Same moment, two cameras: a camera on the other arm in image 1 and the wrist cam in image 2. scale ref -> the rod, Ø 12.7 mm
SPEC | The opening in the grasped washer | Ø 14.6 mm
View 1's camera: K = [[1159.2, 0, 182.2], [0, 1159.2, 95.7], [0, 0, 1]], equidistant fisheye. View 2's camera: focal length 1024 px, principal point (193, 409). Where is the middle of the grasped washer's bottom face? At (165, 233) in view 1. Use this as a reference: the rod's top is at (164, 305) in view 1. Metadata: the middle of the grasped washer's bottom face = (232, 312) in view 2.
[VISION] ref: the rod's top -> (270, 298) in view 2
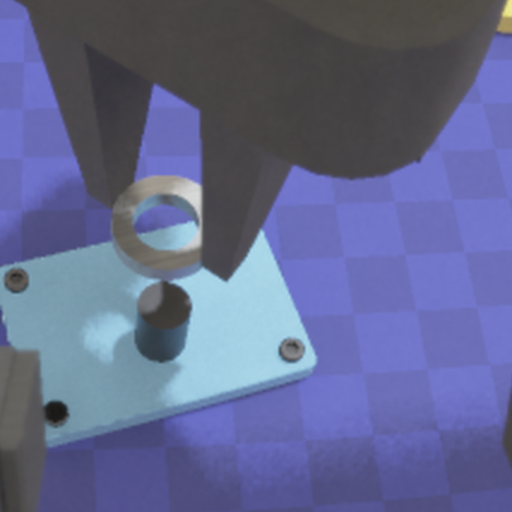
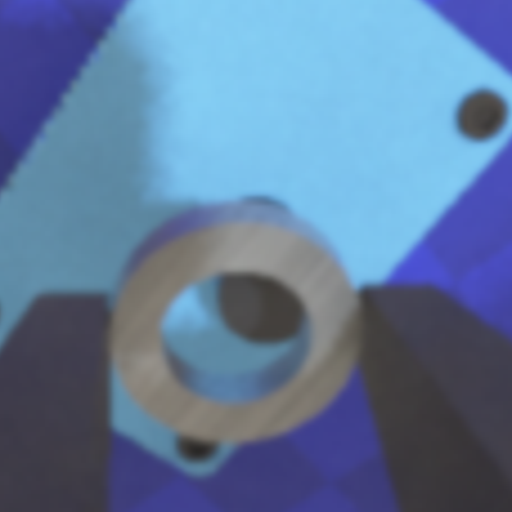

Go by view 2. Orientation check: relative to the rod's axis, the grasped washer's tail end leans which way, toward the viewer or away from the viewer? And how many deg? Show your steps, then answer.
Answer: If it were straight, the grasped washer would be seen about 26° from end-on
It's seen about 28° from end-on
Its tail end leans 28 - 26 = 2° away from the viewer, so its leading end points toward the viewer
So: 2° away
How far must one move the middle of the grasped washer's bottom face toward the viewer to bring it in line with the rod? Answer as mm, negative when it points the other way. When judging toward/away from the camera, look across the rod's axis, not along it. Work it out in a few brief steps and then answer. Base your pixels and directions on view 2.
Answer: View 2: leading end at (232, 312), rod at (270, 298)
View 1: leading end at (165, 233), rod at (164, 305)
Let g be the gap along the axis, d the offset away from view 2's camera, and s the offset to the right in view 2
s ≈ -4.4 mm
In view 2 it looks 0.4 mm out along the axis: 0.43 g + 0.9 d + 0.04 s = 0.4
In view 1 it looks 15.8 mm out along the axis: 0.47 g - 0.85 d - 0.25 s = 15.8
Solving: g = 17.4 mm, d = -7.7 mm
So: -7.7
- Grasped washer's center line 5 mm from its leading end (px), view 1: (166, 222)
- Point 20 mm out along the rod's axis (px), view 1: (170, 262)
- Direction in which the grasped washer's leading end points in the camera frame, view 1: [-0.06, 0.59, 0.81]
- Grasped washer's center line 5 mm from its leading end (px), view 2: (236, 337)
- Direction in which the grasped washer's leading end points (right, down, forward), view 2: [-0.05, -0.55, 0.83]
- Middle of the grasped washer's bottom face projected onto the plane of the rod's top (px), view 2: (220, 247)
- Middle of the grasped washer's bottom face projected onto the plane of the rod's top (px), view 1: (160, 271)
